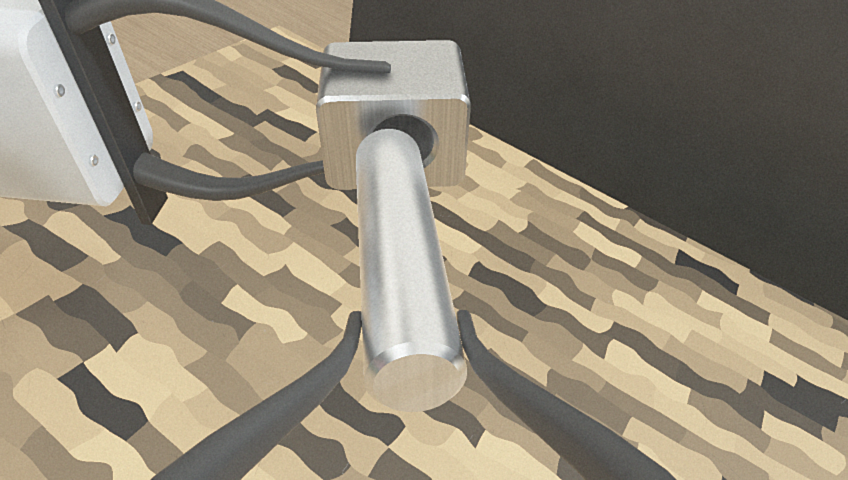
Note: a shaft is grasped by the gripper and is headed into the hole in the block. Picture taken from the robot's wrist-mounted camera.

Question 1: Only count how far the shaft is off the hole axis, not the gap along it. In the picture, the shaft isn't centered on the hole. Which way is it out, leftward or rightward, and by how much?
Leftward, 5.7 mm
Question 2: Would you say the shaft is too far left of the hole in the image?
Yes
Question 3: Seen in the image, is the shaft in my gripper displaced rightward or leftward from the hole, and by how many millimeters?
Leftward, 5.7 mm
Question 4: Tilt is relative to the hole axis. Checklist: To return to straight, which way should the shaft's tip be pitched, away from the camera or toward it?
The tip should be pitched 9° toward the camera.
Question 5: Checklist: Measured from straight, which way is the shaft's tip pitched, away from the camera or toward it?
The tip is pitched 9° away from the camera.
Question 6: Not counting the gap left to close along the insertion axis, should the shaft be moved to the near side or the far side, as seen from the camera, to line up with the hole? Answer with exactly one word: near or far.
far
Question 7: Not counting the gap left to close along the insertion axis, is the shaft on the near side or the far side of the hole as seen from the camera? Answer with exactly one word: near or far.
near
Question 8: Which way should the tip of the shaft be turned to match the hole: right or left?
Right
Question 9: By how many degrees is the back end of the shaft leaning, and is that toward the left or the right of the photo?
3°, toward the right.
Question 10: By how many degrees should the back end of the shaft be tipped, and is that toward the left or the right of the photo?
3°, toward the left.
